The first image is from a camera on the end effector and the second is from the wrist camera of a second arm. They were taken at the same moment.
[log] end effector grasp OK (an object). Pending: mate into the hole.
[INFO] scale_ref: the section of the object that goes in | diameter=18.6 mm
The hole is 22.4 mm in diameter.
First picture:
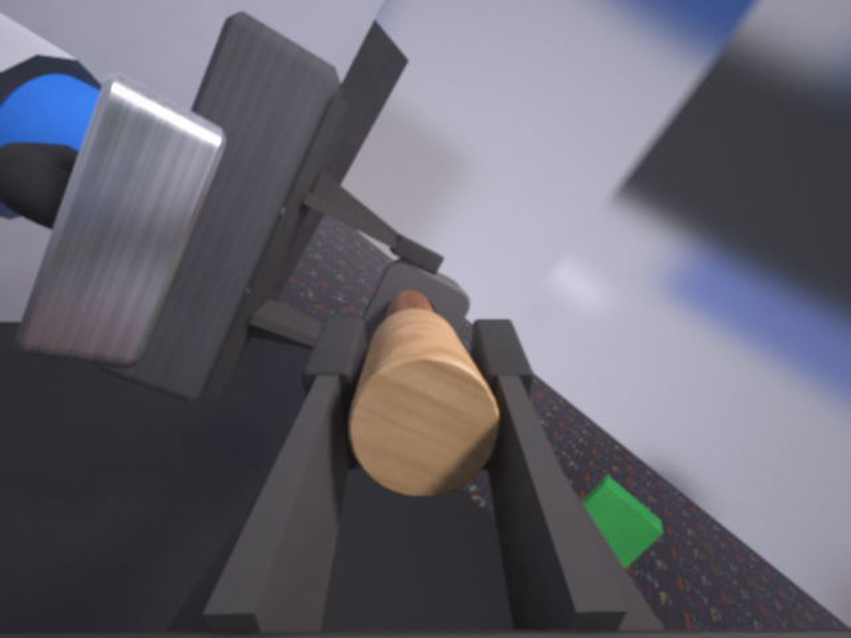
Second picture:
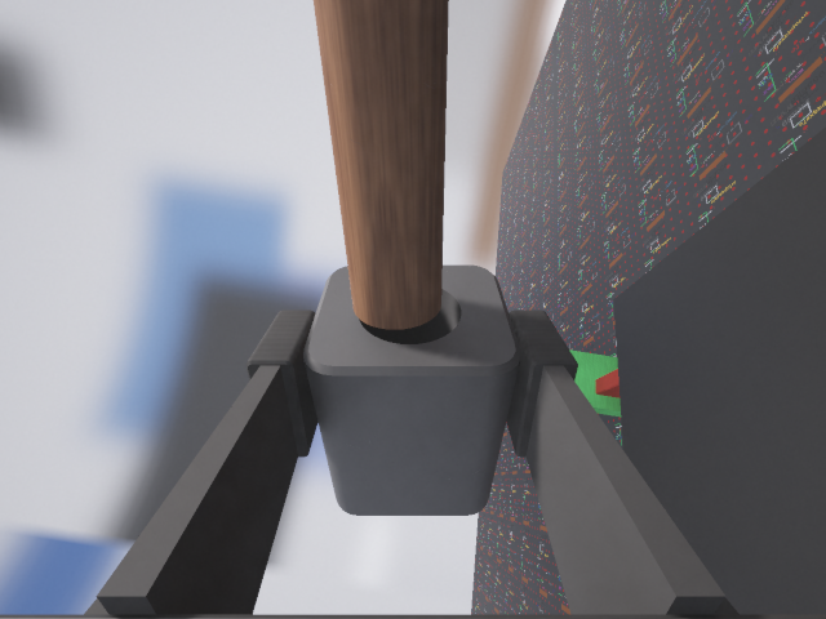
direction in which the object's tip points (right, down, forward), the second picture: [0.02, 0.83, 0.56]
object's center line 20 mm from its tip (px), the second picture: (392, 211)
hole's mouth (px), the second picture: (409, 310)
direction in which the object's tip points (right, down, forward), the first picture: [-0.06, -0.18, 0.98]
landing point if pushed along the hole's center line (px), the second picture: (397, 314)
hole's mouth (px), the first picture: (409, 318)
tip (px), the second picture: (397, 303)
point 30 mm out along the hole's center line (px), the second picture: (408, 171)
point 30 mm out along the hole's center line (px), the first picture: (407, 334)
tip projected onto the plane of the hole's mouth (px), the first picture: (409, 311)

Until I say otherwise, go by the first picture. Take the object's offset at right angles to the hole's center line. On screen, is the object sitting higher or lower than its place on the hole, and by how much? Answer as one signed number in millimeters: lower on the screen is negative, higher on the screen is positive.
+2.9 mm

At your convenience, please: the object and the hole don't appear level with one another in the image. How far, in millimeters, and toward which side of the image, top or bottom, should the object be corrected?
Toward the bottom, 2.9 mm

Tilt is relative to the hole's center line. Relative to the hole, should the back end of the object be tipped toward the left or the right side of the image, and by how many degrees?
Toward the left side, 2.7 degrees

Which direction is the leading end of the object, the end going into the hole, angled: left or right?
left
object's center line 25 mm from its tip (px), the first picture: (411, 324)

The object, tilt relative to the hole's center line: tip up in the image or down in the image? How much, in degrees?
0.0°
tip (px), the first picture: (409, 313)
